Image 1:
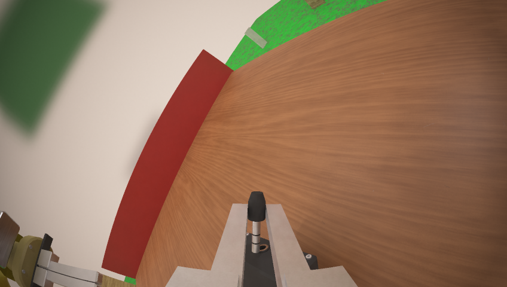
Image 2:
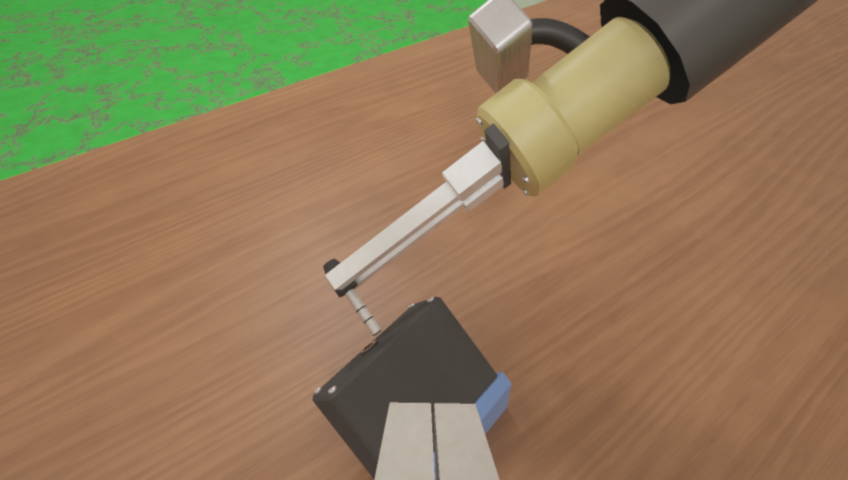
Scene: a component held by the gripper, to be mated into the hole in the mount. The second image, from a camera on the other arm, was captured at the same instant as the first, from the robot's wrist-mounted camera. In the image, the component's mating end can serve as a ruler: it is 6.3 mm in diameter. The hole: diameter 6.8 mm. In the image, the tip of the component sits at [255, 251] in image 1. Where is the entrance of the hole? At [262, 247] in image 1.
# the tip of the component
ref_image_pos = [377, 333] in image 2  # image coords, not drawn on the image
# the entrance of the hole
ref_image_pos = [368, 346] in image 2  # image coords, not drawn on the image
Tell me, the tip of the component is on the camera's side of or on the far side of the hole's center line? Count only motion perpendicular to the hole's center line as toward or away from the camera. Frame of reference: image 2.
Camera's side
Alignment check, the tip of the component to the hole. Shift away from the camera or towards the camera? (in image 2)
Away
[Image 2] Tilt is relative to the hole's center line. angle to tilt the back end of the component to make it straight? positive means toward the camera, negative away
+15°
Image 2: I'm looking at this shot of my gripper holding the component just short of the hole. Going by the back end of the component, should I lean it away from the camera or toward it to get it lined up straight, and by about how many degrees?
Toward the camera, 15°
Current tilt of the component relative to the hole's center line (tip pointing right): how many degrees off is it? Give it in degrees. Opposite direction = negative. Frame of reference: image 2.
-3
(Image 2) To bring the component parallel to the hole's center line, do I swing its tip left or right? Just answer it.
Right
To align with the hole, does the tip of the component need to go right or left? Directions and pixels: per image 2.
Left
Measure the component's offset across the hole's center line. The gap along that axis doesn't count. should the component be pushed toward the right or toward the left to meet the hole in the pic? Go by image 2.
toward the left
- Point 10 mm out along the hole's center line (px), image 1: [259, 238]
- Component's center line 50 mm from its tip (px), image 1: [257, 192]
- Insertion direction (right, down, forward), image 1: [0.25, 0.97, 0.03]
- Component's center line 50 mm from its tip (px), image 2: [329, 263]
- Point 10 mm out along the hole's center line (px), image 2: [357, 332]
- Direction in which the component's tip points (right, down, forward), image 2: [0.58, 0.79, -0.18]
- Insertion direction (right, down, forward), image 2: [0.59, 0.80, 0.08]
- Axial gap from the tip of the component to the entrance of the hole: 3.7 mm
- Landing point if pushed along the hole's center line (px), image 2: [381, 338]
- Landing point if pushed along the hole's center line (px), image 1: [256, 255]
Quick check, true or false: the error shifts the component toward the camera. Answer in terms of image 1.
True
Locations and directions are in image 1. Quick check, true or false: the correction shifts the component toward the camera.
False
